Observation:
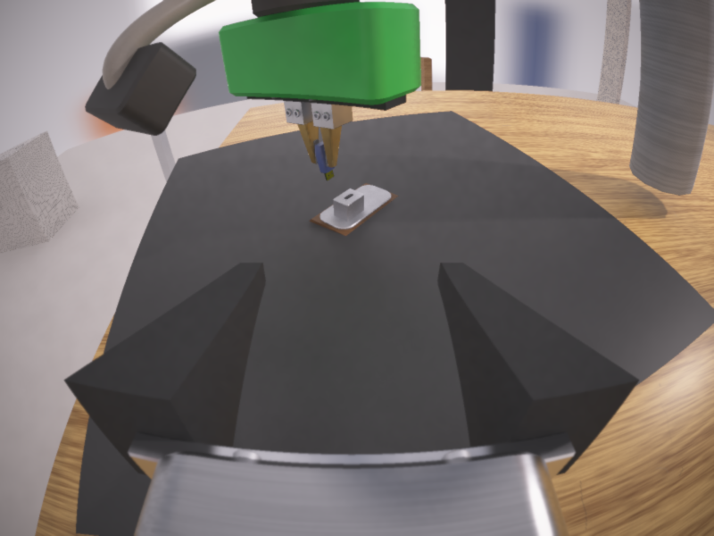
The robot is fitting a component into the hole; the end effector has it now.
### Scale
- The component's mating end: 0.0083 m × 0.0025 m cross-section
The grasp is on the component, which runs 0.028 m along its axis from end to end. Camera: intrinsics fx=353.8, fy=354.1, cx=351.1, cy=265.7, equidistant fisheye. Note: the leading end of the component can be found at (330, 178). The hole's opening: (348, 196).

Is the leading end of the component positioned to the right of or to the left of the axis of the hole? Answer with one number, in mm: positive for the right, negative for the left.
-13.0
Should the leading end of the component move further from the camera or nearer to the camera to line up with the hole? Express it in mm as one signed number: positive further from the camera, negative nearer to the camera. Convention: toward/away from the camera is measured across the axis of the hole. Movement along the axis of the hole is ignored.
-18.5
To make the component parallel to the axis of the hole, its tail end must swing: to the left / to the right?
right
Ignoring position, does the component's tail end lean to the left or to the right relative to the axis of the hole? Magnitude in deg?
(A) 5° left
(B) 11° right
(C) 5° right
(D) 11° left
D
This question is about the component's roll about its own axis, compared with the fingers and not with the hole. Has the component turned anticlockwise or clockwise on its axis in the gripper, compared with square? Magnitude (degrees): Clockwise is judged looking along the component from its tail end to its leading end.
Hard to tell from this view: somewhere between 20° clockwise and 18° anticlockwise. I'd look again from closer, or from another side.
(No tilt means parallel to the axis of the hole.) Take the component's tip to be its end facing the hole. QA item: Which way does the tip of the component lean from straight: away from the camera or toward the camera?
The tip leans 5° toward the camera.
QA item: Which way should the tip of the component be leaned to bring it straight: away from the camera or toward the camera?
The tip should be leaned 5° away from the camera.
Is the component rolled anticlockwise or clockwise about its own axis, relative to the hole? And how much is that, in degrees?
Hard to tell from this view: somewhere between 12° clockwise and 26° anticlockwise. A closer look or another angle would help.
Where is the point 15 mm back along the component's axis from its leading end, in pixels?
(325, 160)
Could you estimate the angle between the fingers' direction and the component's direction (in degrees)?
8
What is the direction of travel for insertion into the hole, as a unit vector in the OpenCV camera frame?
[0.01, 0.73, 0.68]
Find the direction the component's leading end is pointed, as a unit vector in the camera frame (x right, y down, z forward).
[0.21, 0.76, 0.61]
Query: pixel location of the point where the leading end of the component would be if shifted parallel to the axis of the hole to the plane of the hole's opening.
(330, 184)
